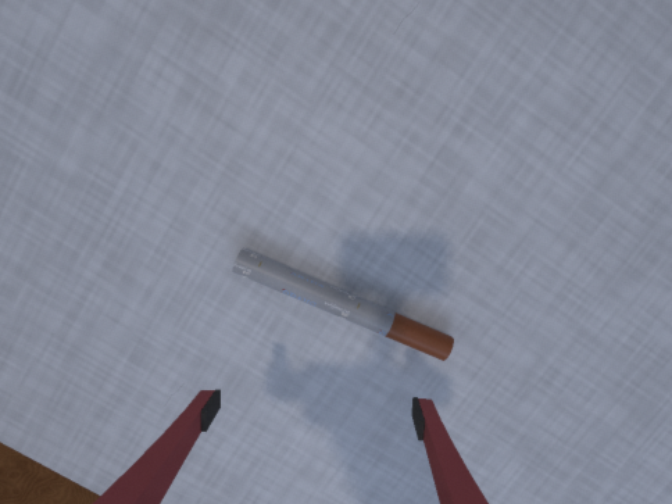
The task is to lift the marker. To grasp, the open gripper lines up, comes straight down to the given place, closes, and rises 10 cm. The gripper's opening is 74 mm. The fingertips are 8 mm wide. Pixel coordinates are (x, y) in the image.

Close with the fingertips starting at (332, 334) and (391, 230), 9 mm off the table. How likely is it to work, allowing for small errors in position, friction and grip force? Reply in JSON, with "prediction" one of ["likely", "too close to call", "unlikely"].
{"prediction": "too close to call"}
